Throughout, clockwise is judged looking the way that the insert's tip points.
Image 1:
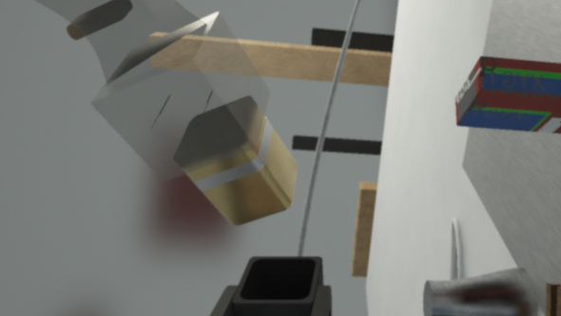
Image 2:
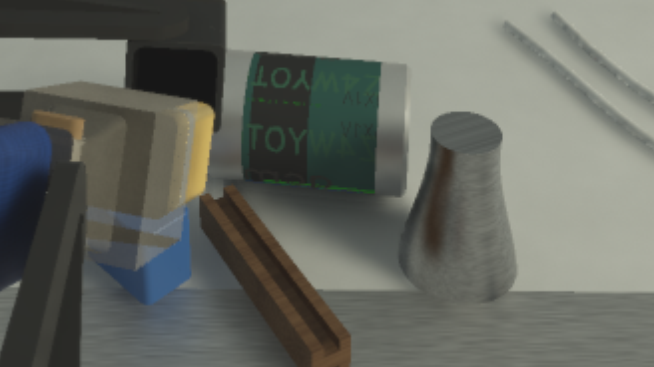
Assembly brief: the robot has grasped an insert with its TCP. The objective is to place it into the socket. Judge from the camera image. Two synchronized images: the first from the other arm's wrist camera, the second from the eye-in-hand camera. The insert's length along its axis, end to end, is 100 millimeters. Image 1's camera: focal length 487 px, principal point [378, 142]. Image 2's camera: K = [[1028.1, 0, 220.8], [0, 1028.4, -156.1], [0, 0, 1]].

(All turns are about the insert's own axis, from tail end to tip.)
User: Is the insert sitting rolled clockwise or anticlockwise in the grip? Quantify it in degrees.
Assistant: clockwise, 7 deg
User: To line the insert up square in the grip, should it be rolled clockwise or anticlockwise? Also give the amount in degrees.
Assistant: anticlockwise, 7 deg
